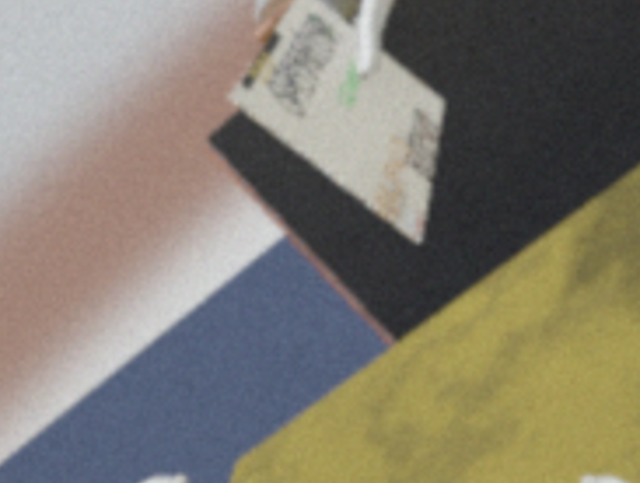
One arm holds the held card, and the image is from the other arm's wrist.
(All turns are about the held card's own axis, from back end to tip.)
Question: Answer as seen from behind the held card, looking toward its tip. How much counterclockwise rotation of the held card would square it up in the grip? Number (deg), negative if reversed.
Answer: 5
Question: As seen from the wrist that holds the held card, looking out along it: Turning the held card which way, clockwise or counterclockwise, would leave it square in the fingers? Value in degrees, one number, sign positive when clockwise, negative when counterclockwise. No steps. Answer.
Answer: -5
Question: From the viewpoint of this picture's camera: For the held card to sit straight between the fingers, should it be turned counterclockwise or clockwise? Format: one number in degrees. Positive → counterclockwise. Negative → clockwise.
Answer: -5
